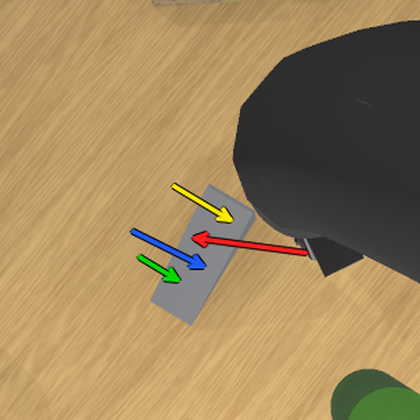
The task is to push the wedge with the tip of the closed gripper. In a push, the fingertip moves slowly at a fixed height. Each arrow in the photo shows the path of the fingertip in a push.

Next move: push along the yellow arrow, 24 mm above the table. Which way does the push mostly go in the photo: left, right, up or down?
right

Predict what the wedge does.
It slides, and turns clockwise by about 40° (seen from above).
